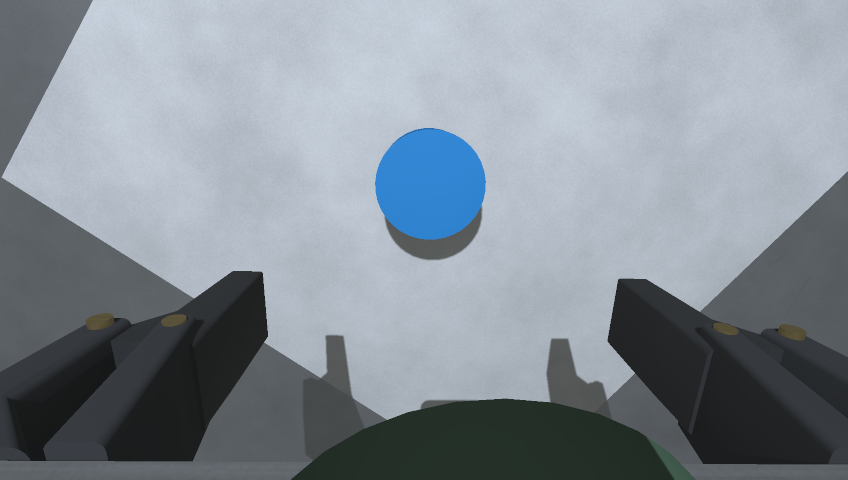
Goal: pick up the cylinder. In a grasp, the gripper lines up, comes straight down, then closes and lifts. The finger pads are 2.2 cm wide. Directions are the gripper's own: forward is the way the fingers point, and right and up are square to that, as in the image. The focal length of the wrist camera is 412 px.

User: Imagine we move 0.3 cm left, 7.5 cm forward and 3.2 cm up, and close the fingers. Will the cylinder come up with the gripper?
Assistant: Yes.

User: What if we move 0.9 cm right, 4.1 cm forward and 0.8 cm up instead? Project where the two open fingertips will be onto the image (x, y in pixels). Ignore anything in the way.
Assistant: (322, 241) and (589, 247)

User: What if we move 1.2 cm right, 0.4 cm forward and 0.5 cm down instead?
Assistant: (309, 314) and (641, 319)
